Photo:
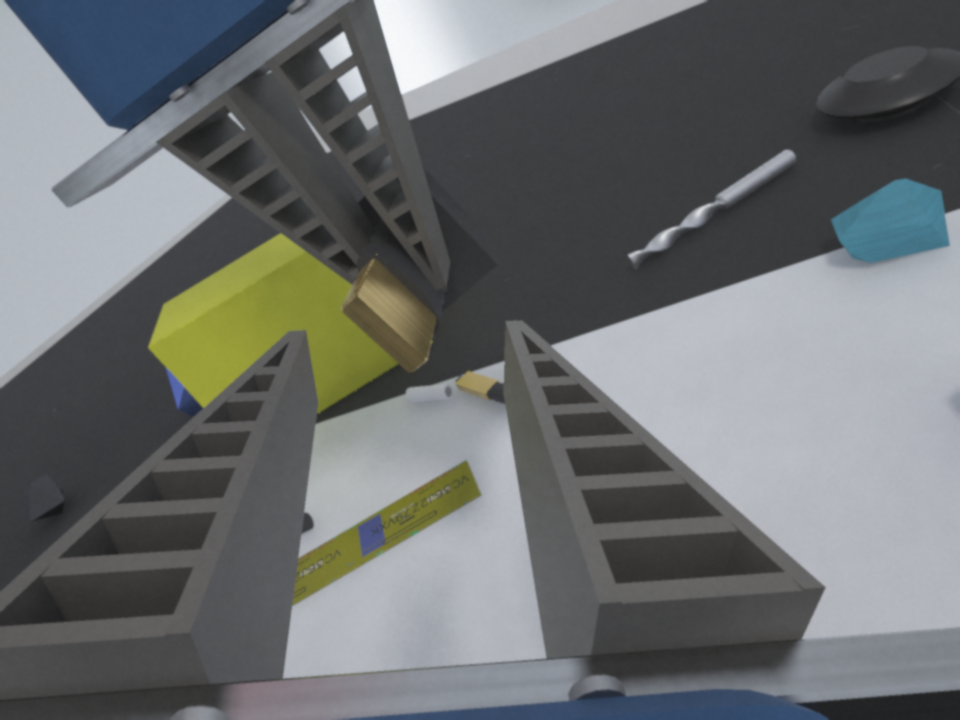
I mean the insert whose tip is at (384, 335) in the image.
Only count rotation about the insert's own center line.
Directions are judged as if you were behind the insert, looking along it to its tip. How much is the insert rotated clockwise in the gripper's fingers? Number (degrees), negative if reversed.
12

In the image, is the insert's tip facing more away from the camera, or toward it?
Toward
